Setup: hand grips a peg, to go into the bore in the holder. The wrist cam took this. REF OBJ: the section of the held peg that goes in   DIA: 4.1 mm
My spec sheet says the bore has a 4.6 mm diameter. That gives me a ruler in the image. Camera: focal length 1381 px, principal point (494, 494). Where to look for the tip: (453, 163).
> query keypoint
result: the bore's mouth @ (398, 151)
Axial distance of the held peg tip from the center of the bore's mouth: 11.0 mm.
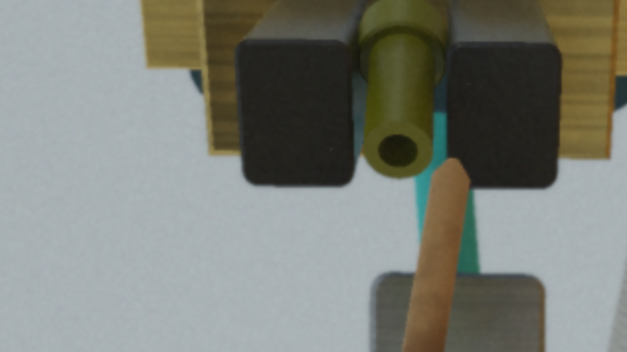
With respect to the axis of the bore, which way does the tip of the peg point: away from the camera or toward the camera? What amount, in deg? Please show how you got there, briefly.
If it were straight, the peg would be seen about 37° from end-on
It's seen about 46° from end-on
Its rear end leans 46 - 37 = 9° away from the camera, so its tip points toward the camera
Answer: toward, 9°
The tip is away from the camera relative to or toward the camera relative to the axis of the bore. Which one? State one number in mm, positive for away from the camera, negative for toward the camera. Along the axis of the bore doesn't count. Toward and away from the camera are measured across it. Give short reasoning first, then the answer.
Tip at (453, 163), bore at (398, 151)
Gap along the axis ≈ 11.0 mm
Pushed straight in, it lands at (453, 101)
Its miss has a component of 51.4 px toward the camera
Scale that way ≈ 7.39 px/mm
Offset = 51.4 / 7.39 = 7.0 mm
Answer: -7.0
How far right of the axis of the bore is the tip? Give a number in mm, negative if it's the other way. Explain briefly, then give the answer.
Tip at (453, 163), bore at (398, 151)
Gap along the axis ≈ 11.0 mm
Pushed straight in, it lands at (453, 101)
Its miss has a component of 54.0 px right
Scale that way ≈ 8.85 px/mm
Offset = 54.0 / 8.85 = 6.1 mm
Answer: 6.1
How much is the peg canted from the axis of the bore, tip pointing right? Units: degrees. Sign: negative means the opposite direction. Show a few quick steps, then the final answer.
Tip at (453, 163)
20 mm back along its center line: (429, 310)
If it were straight, that would be at (452, 292)
The difference has a component of 22.4 px left
At about 10.21 px/mm, that's 22.4 / 10.21 = 2.2 mm
Its rear end leans asin(2.2 / 20) = 6° that way, so its tip points right
Answer: 6
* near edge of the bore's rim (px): (398, 134)
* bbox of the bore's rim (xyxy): [378, 134, 418, 167]
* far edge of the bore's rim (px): (398, 167)
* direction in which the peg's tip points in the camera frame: [0.10, -0.85, 0.52]
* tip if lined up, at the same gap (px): (395, 213)
